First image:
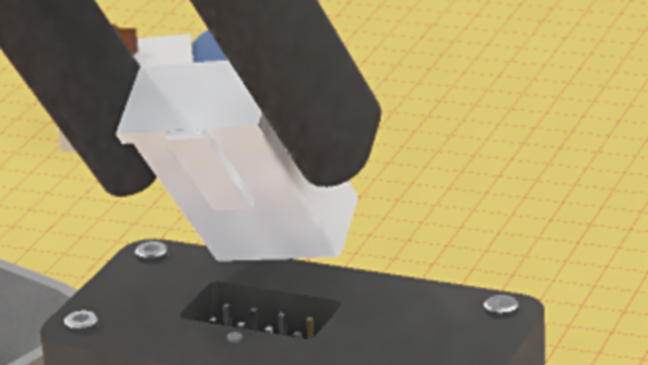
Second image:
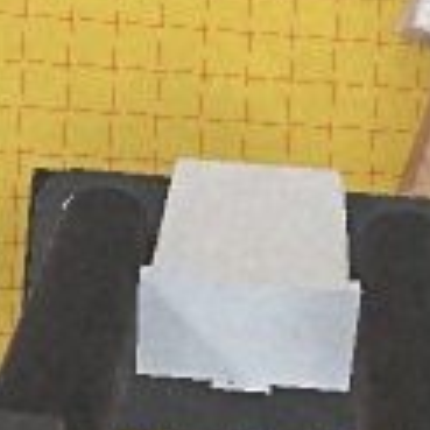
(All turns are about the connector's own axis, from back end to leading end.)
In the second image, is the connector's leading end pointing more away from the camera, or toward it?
Away
